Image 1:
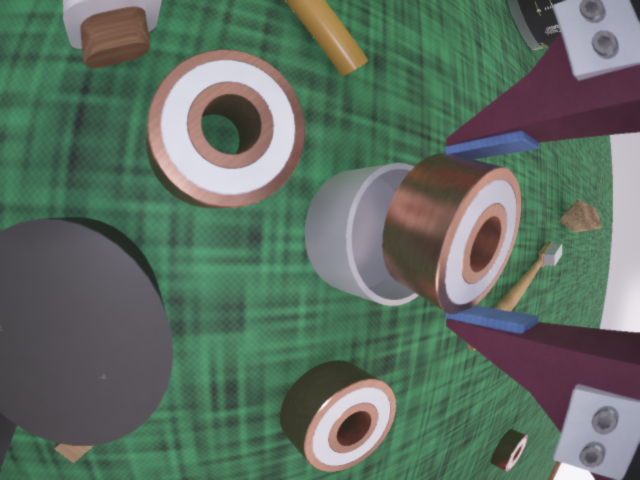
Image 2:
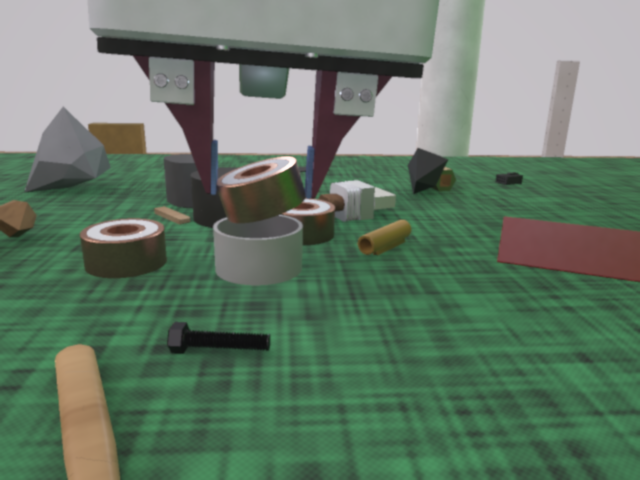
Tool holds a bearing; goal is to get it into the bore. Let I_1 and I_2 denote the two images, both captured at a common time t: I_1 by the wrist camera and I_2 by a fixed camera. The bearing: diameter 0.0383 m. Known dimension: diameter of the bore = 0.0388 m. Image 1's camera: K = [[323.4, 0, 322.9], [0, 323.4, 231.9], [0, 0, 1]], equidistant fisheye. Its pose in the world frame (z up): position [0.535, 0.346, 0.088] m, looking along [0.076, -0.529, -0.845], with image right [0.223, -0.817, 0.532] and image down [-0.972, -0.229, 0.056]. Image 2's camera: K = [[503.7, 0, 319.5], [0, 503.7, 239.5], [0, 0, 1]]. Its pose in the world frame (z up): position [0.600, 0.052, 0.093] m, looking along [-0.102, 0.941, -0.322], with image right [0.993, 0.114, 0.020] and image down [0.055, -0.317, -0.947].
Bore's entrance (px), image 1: (403, 235)
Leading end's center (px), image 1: (433, 222)
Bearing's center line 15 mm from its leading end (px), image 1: (478, 241)
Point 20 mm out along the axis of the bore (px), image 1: (460, 240)
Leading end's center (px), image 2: (266, 206)
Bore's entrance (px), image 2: (258, 225)
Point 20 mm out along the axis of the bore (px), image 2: (257, 184)
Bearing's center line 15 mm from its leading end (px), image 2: (257, 176)
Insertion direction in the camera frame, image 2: [-0.02, 0.95, 0.32]
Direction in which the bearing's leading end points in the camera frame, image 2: [0.25, 0.89, 0.37]
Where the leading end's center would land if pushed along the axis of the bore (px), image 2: (267, 226)
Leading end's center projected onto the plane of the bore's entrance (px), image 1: (407, 221)

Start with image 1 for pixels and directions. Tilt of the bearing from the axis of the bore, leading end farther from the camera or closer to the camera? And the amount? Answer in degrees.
Closer, 2°

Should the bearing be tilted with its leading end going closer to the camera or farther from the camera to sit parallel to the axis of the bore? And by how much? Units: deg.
Farther, 2°

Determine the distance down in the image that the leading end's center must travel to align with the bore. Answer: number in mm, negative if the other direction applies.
4.1

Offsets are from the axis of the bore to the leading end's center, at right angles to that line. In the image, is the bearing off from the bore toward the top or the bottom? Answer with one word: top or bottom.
top

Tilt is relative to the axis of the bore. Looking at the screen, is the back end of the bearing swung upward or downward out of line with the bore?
downward

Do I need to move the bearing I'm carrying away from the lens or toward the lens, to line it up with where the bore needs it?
I need to move it toward the lens.

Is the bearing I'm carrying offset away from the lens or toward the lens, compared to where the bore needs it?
It's offset away from the lens.
